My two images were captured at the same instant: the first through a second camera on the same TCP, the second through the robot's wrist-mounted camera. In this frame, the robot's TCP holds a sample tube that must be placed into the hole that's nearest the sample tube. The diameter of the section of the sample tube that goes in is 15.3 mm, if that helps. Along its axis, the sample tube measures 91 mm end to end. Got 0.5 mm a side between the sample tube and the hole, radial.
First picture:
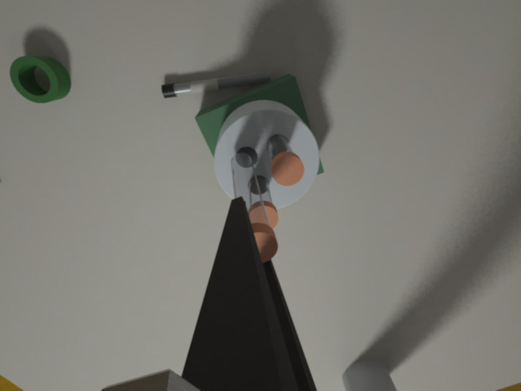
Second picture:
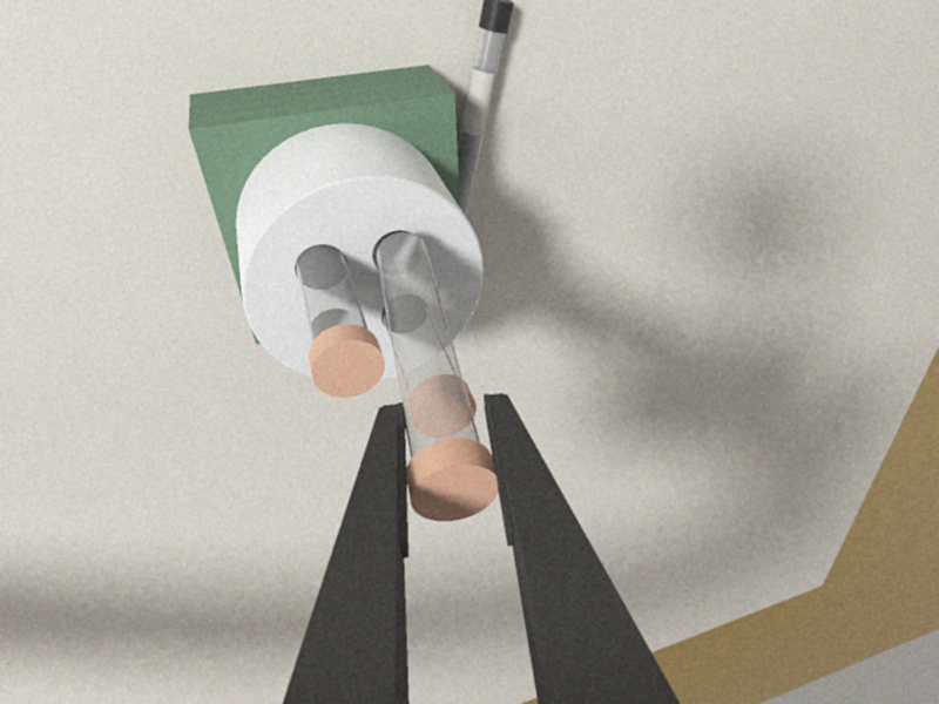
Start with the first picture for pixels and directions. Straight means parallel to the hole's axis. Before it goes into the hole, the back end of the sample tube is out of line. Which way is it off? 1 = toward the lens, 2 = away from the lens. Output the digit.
2
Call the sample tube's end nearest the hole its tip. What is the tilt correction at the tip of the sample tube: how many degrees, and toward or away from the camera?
5° away from the camera
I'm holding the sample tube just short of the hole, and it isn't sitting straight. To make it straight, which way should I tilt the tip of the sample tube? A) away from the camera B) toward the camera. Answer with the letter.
A
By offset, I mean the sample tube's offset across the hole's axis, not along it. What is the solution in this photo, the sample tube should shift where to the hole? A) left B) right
B
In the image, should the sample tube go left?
No
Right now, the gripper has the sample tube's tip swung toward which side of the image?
Left
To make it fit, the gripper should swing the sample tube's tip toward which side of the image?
Right
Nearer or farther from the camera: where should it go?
nearer
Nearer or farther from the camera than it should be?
farther
